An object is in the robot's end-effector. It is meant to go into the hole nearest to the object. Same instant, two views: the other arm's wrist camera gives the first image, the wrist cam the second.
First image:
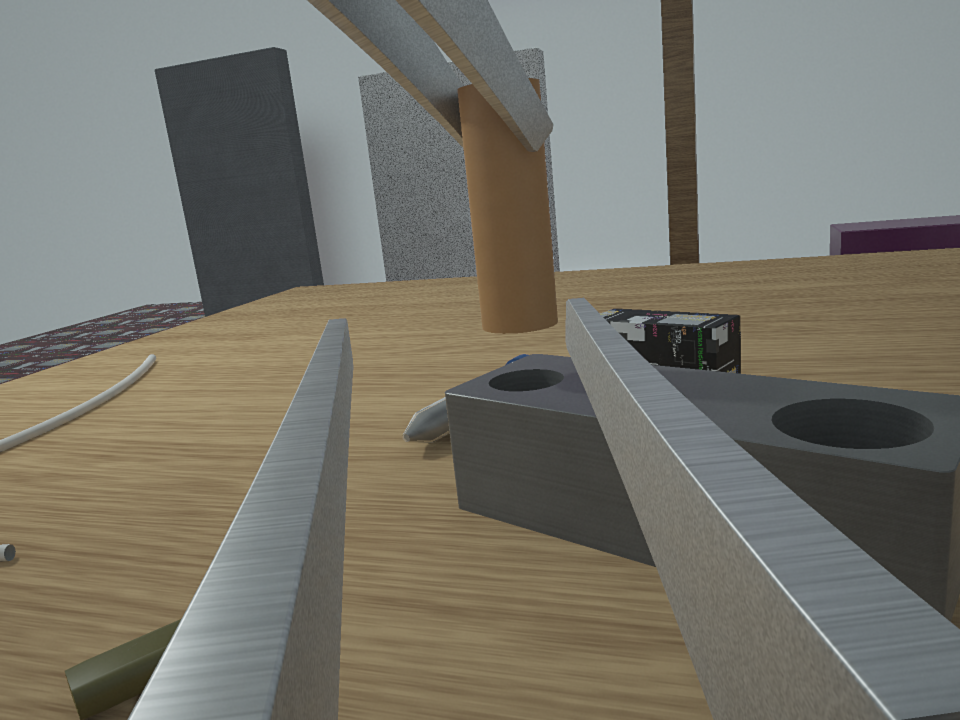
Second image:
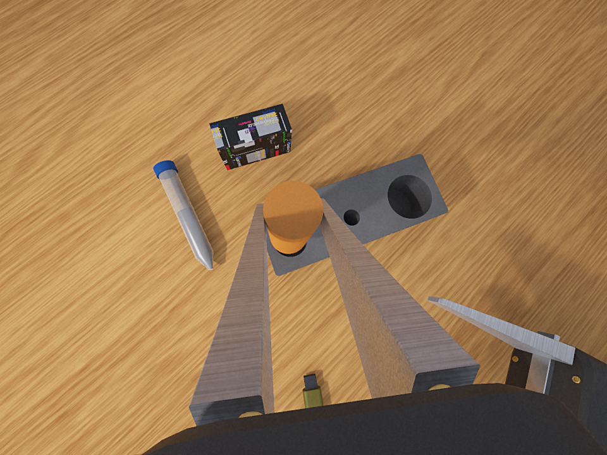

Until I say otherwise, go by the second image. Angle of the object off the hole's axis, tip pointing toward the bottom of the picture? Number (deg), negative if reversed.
0
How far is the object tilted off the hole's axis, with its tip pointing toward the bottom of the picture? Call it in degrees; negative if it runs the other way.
0
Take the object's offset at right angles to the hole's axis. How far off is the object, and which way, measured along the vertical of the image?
0.9 mm toward the top
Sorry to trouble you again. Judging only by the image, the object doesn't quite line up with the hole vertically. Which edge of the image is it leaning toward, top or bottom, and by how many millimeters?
Top, 0.9 mm
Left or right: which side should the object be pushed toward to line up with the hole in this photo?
right
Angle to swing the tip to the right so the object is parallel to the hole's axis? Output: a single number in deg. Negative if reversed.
0
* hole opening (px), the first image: (526, 379)
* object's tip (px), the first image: (520, 324)
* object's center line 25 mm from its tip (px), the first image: (514, 263)
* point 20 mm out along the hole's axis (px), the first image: (521, 332)
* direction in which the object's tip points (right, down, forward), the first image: [0.10, 0.96, 0.25]
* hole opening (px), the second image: (290, 239)
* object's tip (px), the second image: (288, 235)
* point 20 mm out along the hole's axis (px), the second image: (291, 236)
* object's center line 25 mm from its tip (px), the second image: (289, 230)
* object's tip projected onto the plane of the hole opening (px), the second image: (287, 238)
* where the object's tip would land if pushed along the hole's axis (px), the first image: (524, 378)
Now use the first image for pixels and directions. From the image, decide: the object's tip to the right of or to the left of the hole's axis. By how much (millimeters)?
0.4 mm left
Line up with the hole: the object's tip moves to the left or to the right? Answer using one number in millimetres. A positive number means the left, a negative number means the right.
-0.4
